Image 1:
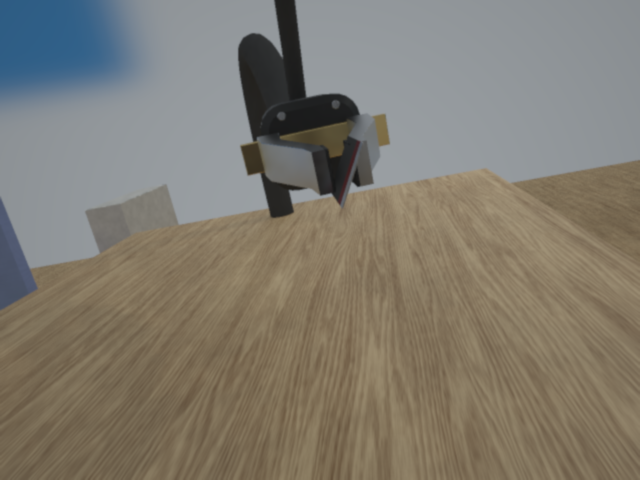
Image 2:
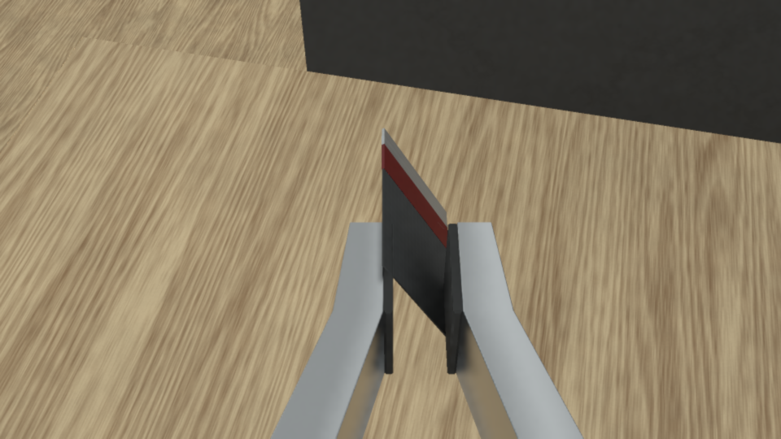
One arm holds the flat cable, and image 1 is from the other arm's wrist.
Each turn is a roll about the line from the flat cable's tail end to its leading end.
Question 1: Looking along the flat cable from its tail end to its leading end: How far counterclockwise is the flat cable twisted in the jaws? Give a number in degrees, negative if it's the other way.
28

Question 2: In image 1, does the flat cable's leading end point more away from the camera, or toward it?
toward

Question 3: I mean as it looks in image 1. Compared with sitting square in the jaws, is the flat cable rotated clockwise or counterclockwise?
clockwise

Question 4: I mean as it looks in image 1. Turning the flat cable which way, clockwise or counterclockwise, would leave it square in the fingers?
counterclockwise
